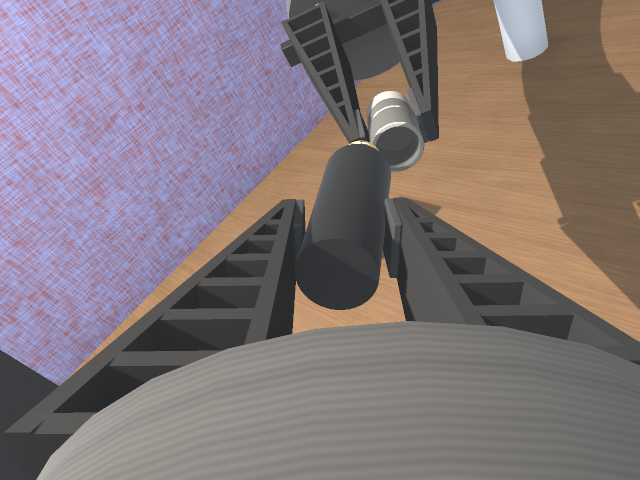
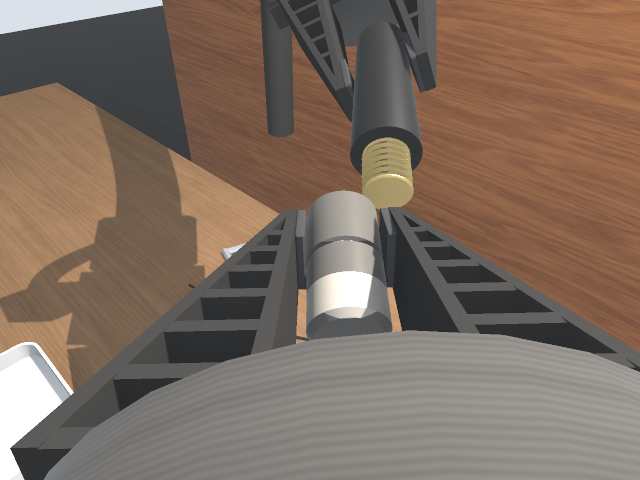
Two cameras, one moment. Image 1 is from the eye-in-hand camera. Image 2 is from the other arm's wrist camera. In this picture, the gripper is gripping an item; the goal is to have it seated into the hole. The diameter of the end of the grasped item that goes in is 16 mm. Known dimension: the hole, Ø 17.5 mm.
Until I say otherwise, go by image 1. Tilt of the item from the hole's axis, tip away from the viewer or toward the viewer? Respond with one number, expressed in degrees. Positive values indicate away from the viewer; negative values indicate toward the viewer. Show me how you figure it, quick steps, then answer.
Tip at (361, 159)
50 mm back along its center line: (348, 217)
If it were straight, that would be at (367, 230)
The difference has a component of 15.0 px toward the viewer
At about 2.9 px/mm, that's 15.0 / 2.9 = 5.2 mm
Its back end leans asin(5.2 / 50) = 6° that way, so its tip points away from the viewer
Final answer: 6

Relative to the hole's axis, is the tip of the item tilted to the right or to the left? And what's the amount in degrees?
right, 5 degrees
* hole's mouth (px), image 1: (397, 147)
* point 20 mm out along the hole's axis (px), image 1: (403, 170)
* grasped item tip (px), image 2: (387, 194)
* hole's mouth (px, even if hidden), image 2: (341, 216)
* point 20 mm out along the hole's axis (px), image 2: (339, 174)
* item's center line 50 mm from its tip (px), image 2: (383, 92)
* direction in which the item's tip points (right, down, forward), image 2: [-0.05, 0.81, -0.59]
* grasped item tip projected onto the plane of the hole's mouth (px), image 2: (390, 207)
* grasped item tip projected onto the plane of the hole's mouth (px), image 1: (360, 153)
